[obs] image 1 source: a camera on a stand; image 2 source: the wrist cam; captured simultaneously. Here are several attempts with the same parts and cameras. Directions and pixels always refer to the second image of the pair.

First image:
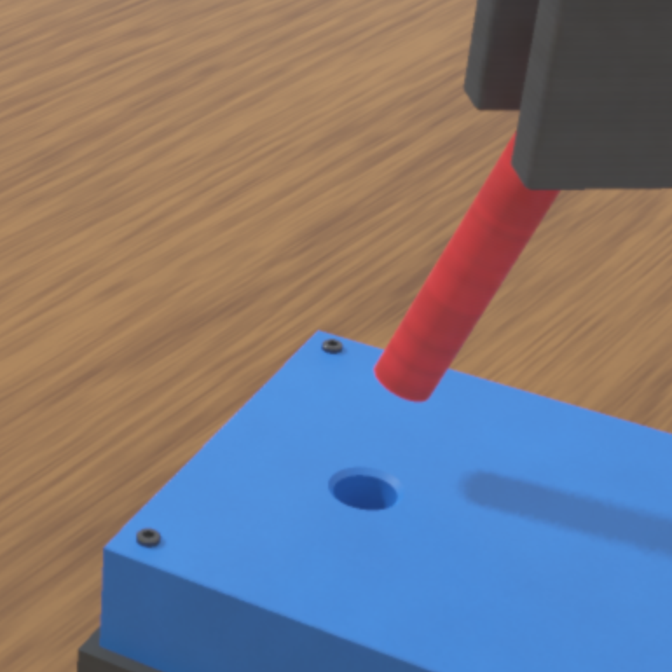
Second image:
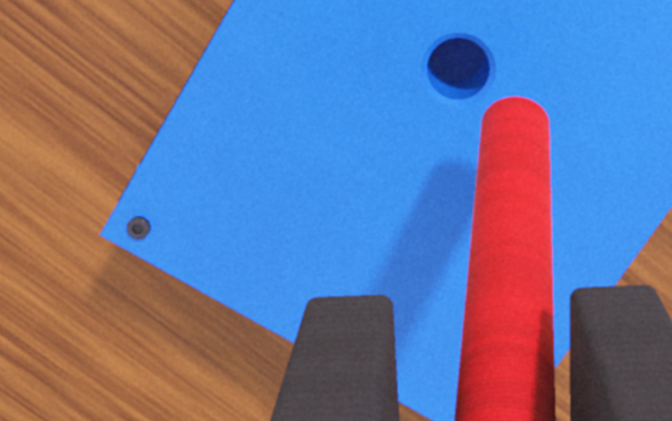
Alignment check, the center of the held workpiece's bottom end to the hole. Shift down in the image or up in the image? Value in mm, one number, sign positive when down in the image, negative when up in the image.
-5.8
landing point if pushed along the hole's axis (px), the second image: [507, 102]

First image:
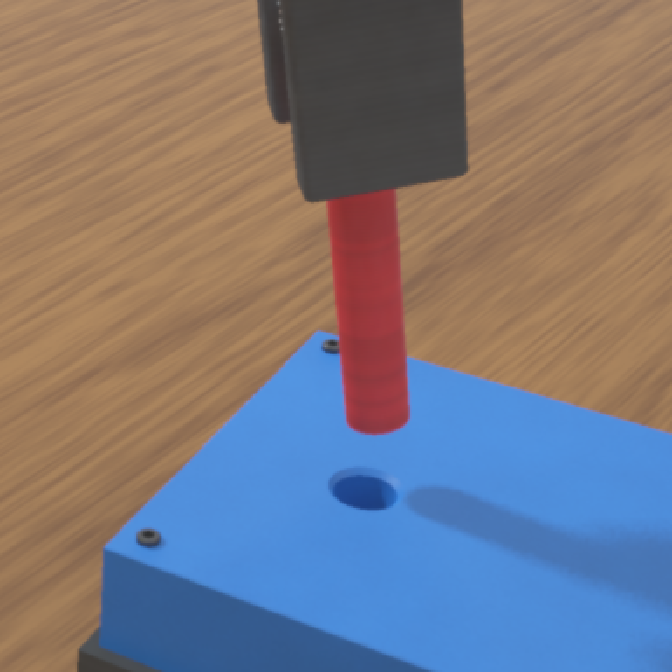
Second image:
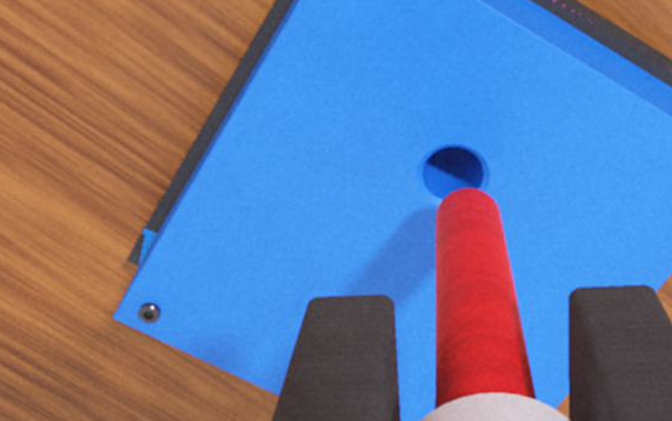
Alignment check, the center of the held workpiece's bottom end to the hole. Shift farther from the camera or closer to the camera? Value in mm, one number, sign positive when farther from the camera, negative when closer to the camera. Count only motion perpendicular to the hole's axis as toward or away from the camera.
-0.9
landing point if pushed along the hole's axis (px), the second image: [465, 180]

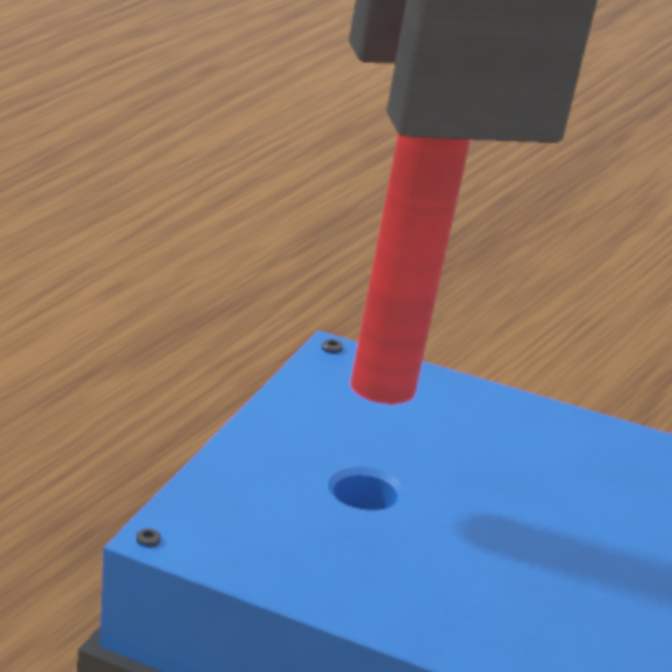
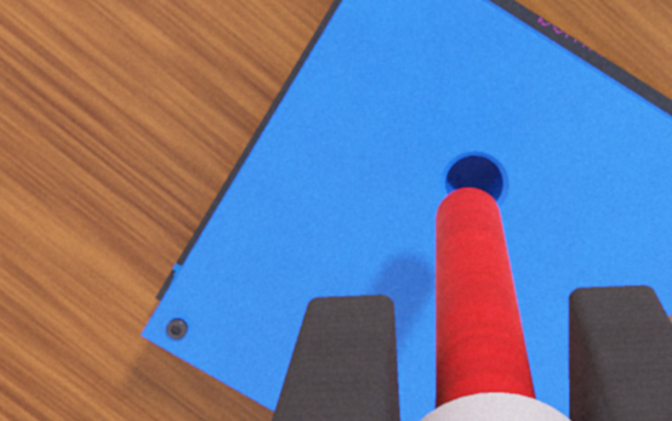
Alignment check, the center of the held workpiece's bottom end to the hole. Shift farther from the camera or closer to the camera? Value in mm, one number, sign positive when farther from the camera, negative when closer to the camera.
0.2
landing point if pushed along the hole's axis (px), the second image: [465, 185]
